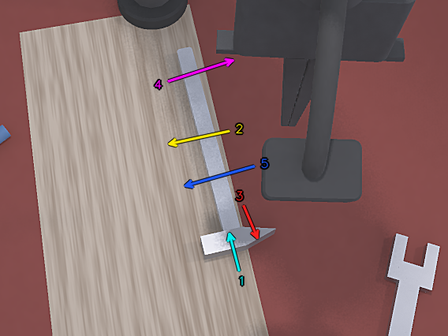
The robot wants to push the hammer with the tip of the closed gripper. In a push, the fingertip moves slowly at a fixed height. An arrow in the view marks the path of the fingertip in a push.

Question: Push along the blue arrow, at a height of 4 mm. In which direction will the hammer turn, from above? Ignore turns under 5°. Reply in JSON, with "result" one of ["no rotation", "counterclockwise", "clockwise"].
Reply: {"result": "counterclockwise"}
